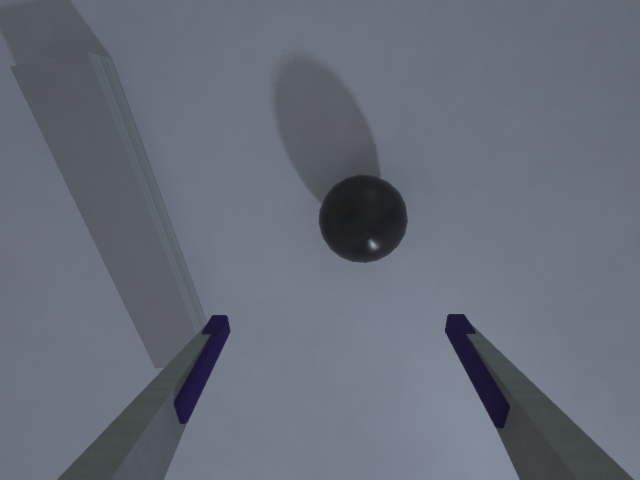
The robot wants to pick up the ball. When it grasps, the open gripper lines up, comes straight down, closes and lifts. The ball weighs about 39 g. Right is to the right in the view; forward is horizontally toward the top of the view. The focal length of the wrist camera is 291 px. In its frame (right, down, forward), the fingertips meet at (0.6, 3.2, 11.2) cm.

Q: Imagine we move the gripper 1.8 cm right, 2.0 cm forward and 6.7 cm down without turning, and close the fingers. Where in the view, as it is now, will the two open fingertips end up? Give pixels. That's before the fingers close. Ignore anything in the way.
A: (294, 220) and (441, 217)

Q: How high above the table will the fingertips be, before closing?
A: 2.7 cm

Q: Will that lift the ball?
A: Yes

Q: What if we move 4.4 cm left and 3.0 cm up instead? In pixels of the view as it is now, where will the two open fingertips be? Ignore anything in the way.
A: (54, 385) and (329, 387)

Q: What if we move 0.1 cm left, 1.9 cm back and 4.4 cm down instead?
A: (257, 298) and (408, 297)

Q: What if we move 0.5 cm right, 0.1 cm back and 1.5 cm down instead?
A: (252, 304) and (445, 303)

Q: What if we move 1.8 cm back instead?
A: (235, 359) and (439, 359)

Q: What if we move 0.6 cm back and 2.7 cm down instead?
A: (249, 296) and (422, 295)

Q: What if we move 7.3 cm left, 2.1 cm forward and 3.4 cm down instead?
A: (97, 237) and (267, 234)

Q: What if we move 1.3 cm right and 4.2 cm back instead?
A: (268, 400) and (458, 402)
